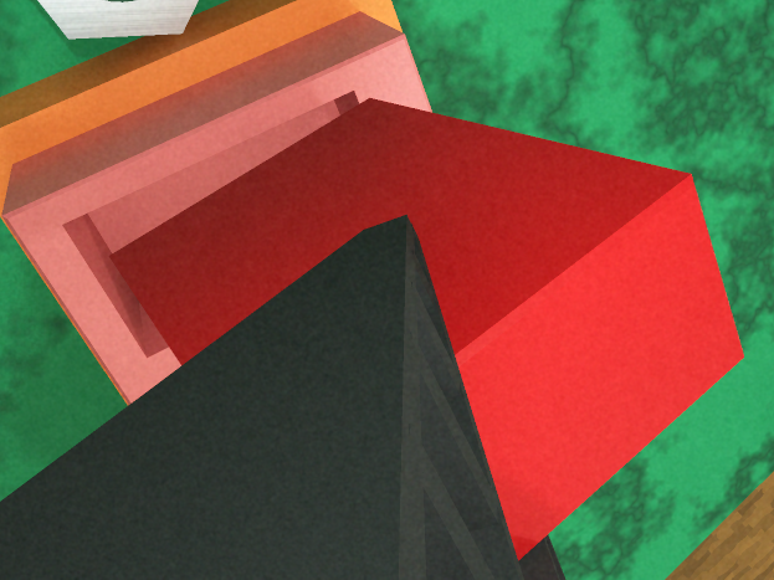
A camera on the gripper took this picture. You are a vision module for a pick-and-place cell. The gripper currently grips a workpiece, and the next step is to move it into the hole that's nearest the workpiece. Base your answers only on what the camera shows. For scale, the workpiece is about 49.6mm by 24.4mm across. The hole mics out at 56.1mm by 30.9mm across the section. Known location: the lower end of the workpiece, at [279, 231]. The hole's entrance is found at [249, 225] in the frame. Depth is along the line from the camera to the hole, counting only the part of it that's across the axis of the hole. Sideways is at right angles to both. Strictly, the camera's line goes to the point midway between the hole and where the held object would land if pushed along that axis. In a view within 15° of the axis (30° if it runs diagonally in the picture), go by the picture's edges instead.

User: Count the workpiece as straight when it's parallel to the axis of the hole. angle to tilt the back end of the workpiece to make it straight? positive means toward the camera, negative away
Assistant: -3°

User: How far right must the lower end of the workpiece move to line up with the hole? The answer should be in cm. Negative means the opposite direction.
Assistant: -0.42

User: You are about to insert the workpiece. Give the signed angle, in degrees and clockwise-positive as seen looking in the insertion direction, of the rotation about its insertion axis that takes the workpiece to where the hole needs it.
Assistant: +3°

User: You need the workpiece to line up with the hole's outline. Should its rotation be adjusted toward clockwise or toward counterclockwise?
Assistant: It should be adjusted toward clockwise.

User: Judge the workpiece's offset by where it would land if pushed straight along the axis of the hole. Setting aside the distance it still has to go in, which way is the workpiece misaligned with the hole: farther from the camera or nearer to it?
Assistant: Nearer

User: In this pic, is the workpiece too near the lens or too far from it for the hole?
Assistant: Too near

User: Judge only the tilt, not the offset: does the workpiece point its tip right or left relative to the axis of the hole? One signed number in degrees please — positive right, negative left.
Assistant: -10

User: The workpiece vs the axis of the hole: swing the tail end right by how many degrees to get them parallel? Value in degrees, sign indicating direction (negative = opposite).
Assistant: -10
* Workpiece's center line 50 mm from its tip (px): [423, 330]
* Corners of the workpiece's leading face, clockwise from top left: [114, 255], [366, 103], [416, 210], [189, 365]
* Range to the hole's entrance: 16.1 cm
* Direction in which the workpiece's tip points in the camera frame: [-0.50, -0.21, 0.84]
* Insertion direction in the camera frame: [-0.37, -0.35, 0.86]

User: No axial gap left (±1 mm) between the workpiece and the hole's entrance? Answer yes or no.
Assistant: No
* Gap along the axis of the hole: 1.60 cm
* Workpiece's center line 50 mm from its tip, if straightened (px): [368, 389]
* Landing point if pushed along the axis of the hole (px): [261, 199]
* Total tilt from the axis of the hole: 11 degrees
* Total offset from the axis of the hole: 0.56 cm
